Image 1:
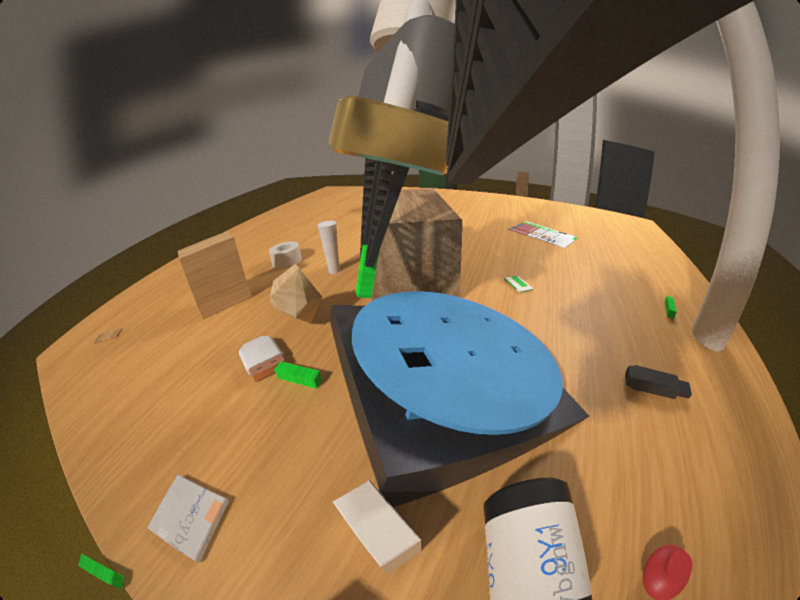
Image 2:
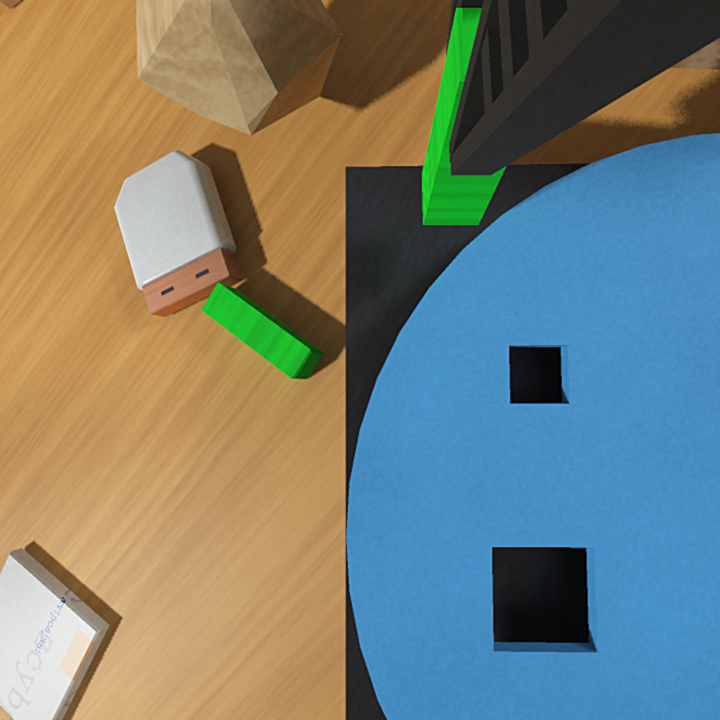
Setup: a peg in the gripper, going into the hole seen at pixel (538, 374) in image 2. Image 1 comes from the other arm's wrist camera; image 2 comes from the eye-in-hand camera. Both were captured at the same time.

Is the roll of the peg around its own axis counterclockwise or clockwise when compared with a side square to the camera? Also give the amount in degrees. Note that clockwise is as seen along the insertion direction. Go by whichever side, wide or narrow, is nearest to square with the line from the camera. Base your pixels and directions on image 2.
Counterclockwise, 19°

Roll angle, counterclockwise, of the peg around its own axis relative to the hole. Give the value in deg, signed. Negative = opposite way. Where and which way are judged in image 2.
0

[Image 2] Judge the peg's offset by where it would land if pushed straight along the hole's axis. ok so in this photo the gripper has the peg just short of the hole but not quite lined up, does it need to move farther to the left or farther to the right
farther to the right

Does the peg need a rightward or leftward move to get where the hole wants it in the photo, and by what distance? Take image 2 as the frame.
Rightward, 13.1 mm

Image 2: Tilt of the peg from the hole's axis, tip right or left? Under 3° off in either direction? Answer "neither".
neither

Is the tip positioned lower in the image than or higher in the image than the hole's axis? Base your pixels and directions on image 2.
Higher

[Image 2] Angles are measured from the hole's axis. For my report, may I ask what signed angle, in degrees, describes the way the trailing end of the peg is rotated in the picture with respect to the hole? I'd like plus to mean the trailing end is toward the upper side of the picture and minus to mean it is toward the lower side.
+8°

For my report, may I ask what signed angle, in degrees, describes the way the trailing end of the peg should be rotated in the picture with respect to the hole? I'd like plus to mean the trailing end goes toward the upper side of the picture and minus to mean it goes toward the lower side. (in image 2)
-8°
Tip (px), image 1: (363, 295)
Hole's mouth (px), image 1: (396, 320)
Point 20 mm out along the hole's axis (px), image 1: (403, 288)
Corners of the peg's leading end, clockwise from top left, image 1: (356, 293), (367, 294), (370, 298), (358, 297)
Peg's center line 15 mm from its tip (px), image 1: (366, 272)
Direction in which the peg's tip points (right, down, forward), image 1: [-0.19, 0.93, 0.31]
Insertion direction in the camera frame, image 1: [-0.21, 0.87, 0.45]
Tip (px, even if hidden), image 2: (449, 201)
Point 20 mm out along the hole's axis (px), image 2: (593, 367)
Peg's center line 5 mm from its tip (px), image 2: (455, 183)
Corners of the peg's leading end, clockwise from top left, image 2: (424, 179), (472, 179), (474, 223), (425, 223)
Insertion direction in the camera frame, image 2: [0.03, 0.06, 1.00]
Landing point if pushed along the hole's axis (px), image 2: (448, 203)
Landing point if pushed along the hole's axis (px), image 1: (362, 296)
